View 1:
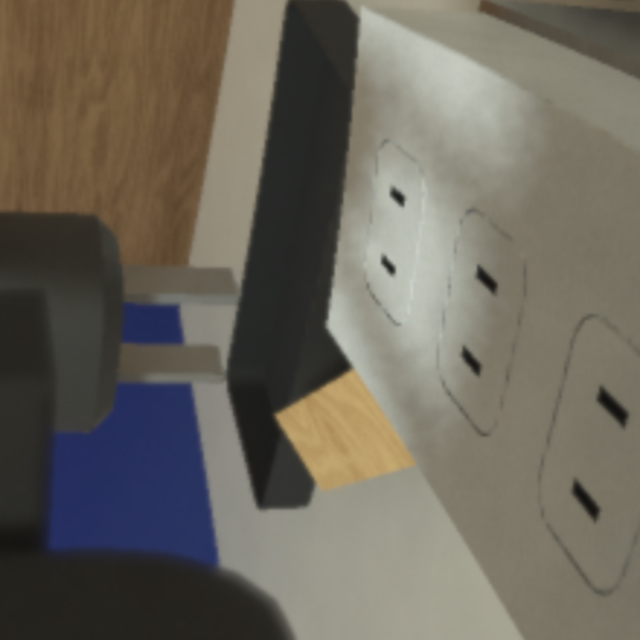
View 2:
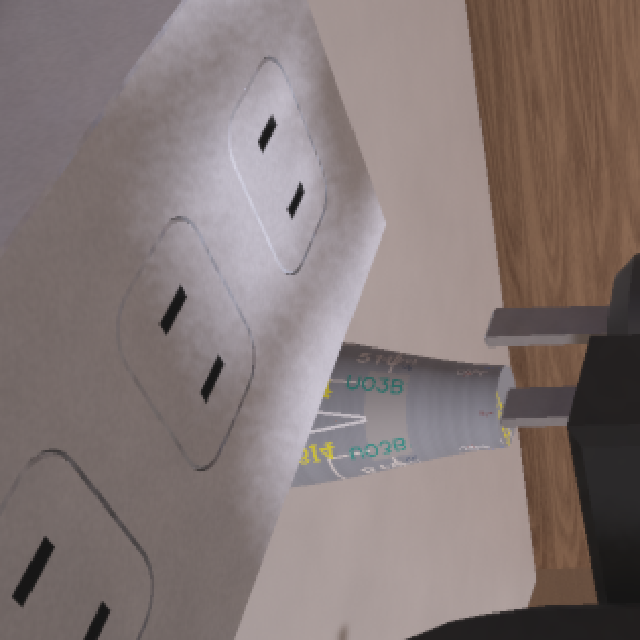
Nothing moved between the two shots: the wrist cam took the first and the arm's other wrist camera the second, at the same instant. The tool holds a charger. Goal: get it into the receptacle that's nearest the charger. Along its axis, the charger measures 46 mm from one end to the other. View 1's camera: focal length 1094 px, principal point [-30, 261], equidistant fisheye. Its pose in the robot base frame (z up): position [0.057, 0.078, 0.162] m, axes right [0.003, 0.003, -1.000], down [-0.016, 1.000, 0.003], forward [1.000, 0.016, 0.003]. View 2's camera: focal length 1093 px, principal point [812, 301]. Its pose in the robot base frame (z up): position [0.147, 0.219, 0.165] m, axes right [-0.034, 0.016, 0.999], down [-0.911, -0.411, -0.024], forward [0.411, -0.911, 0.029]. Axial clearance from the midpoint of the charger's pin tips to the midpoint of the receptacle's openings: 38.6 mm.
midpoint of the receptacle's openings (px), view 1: [478, 321]
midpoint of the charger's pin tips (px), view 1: [229, 326]
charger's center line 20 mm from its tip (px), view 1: [78, 323]
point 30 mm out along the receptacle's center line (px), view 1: [282, 324]
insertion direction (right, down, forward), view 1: [1.00, 0.00, 0.00]
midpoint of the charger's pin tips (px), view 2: [496, 368]
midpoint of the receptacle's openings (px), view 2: [193, 345]
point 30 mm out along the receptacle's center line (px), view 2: [431, 339]
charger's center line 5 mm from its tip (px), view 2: [535, 367]
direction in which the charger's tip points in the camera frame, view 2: [-1.00, 0.03, -0.06]
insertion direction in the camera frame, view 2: [-1.00, 0.02, -0.03]
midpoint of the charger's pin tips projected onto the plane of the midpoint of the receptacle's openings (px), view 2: [187, 376]
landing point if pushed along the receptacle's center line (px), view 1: [491, 321]
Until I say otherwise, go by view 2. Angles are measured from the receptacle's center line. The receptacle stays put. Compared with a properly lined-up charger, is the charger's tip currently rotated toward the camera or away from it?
The tip is rotated 2° toward the camera.
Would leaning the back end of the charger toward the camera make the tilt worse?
No
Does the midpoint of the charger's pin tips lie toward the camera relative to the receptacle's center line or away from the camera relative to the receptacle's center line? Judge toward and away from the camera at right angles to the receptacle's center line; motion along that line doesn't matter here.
toward
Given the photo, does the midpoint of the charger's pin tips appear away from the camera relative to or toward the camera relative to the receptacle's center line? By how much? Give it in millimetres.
toward, 1 mm
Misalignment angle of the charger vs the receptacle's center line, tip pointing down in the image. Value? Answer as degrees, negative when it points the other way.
0
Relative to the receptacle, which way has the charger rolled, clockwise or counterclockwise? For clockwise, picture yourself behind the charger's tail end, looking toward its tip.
clockwise
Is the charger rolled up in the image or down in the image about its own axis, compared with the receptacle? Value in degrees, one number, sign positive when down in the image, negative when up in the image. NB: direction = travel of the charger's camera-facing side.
-11
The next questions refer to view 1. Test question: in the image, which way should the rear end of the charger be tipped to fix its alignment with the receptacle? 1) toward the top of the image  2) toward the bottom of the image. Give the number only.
2
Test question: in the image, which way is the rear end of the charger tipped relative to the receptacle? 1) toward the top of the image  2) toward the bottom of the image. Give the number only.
1
